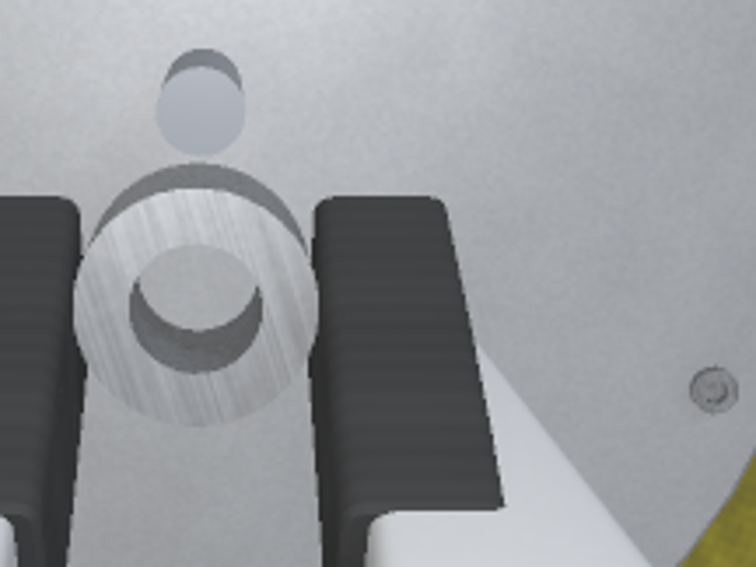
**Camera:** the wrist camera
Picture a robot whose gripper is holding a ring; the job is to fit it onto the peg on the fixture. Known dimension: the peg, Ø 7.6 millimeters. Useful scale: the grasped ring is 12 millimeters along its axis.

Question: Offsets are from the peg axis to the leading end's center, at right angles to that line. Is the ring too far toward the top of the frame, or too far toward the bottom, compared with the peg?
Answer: Too far toward the bottom
